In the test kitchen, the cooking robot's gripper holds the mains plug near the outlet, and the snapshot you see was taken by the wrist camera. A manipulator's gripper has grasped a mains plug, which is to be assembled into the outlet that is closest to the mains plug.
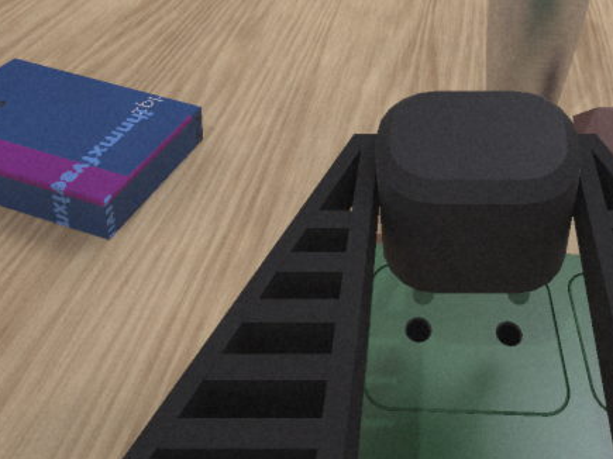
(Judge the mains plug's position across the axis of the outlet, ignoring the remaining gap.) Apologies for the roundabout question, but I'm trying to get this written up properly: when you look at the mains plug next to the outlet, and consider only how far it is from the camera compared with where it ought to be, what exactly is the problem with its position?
It's too close to the camera
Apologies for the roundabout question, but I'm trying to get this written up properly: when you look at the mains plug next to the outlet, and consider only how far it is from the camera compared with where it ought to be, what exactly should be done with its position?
Move it farther from the camera
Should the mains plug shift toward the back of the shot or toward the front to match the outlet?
Toward the back
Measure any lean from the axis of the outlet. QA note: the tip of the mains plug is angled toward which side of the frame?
Right
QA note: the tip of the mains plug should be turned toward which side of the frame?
Left
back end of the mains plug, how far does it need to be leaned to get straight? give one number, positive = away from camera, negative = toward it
+11°
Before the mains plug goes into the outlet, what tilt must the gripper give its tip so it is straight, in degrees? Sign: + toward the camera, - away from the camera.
+11°
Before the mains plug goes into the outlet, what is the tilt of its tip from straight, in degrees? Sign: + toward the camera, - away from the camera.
-11°
